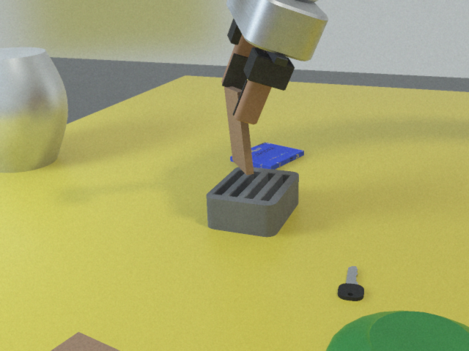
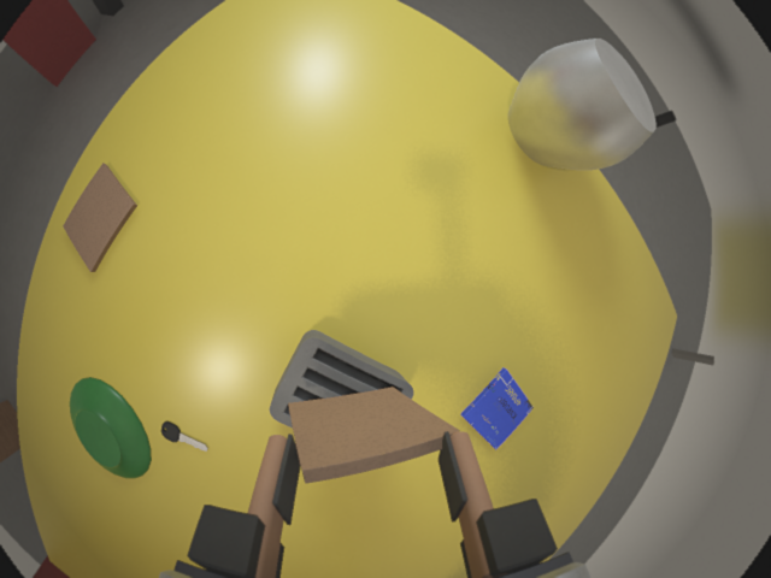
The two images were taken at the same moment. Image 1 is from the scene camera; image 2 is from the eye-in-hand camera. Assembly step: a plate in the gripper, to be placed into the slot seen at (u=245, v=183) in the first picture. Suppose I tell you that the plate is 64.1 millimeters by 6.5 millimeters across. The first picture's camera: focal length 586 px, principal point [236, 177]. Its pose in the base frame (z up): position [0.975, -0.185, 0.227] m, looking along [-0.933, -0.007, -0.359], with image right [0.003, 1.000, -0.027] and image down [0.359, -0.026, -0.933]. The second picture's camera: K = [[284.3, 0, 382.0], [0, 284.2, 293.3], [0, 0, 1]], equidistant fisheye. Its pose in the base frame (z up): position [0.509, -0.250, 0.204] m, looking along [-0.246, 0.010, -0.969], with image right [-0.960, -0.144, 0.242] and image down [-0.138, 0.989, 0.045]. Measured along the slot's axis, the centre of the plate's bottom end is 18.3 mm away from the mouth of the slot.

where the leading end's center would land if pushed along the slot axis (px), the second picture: [339, 389]
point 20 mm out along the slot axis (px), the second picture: [354, 406]
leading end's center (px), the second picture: [343, 400]
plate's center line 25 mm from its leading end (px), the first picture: [239, 139]
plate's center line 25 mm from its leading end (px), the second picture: [354, 416]
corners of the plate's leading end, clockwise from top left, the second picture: [288, 402], [392, 386], [393, 396], [289, 413]
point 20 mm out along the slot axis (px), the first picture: [245, 162]
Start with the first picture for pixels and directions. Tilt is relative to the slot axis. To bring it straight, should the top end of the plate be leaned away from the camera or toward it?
Lean it 7.0 degrees toward the camera.
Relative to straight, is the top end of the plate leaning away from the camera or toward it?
It leans 7.0 degrees away from the camera.
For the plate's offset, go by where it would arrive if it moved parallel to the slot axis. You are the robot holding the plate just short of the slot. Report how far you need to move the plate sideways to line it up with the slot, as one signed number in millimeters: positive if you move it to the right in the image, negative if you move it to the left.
+2.5 mm
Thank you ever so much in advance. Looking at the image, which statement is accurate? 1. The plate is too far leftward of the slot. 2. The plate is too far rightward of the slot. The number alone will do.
1
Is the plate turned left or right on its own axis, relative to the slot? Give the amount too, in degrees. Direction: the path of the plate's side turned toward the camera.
right, 32.7 deg
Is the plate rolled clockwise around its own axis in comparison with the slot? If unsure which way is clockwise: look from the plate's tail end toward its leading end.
no
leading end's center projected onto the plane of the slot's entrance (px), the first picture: [243, 185]
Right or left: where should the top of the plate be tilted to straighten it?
right
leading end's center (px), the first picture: [242, 166]
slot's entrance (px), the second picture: [349, 393]
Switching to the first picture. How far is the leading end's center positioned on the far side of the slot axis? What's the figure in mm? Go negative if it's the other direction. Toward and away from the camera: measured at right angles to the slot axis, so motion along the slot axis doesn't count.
-6.7
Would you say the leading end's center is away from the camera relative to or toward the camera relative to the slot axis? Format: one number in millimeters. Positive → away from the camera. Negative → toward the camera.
-6.7
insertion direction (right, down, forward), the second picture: [-0.24, -0.04, 0.97]
